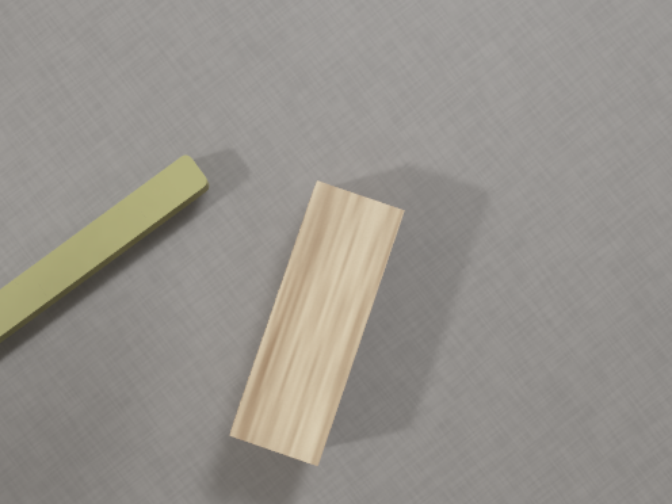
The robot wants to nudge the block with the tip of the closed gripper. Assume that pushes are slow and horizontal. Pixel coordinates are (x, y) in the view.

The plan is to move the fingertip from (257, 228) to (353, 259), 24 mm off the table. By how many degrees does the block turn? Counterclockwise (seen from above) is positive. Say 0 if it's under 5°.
-27
